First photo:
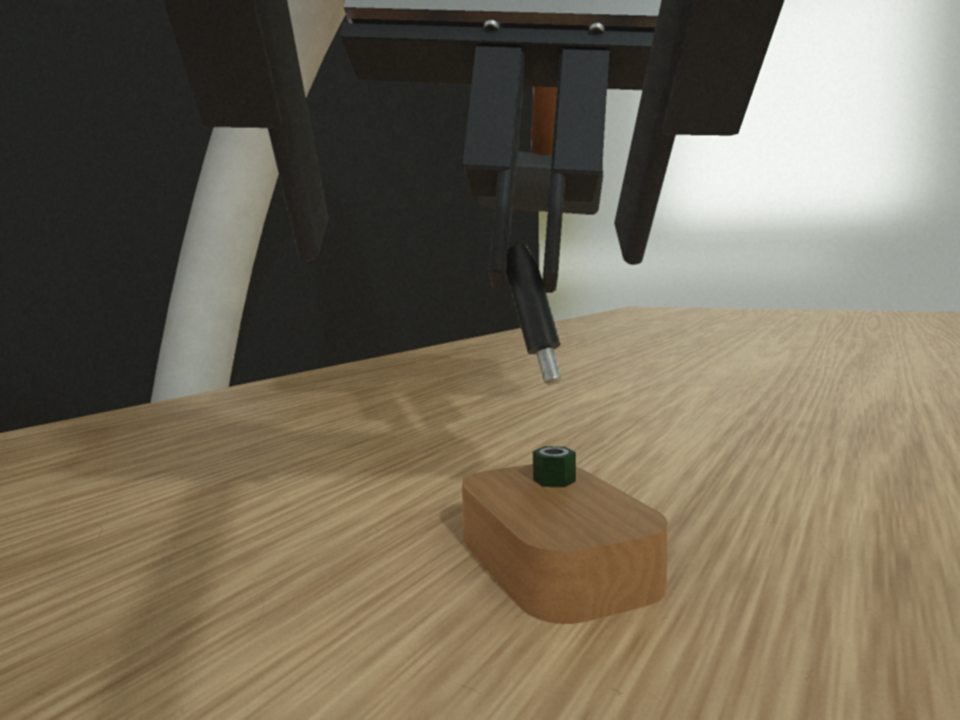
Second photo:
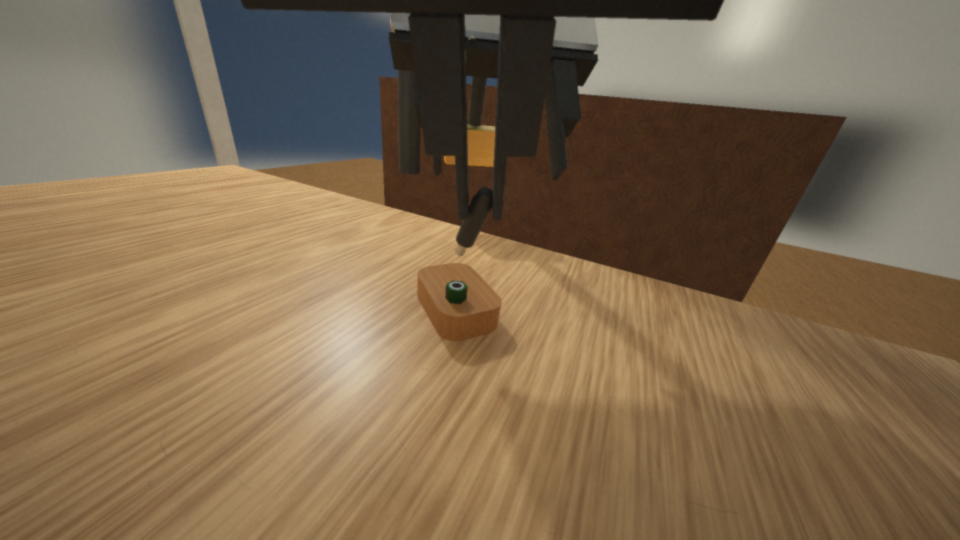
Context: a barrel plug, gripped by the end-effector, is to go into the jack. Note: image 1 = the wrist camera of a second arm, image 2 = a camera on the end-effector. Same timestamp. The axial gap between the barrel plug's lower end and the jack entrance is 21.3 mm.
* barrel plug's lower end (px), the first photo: (553, 382)
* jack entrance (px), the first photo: (554, 451)
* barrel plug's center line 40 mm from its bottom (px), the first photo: (520, 263)
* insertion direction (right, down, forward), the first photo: [0.02, 0.99, 0.13]
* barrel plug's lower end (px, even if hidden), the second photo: (459, 253)
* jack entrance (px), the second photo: (456, 285)
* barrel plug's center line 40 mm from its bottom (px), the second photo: (483, 200)
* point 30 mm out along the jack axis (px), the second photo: (460, 239)
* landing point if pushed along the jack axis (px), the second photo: (456, 285)
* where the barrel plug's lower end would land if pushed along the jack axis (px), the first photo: (554, 451)
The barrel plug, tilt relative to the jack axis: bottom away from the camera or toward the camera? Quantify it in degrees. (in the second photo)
away, 23°
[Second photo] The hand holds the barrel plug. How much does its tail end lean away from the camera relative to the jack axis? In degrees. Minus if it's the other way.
-23
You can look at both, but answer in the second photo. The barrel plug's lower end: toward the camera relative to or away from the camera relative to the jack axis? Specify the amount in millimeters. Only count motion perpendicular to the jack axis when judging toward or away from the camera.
0 mm
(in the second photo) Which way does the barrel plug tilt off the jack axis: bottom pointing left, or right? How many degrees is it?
left, 14°
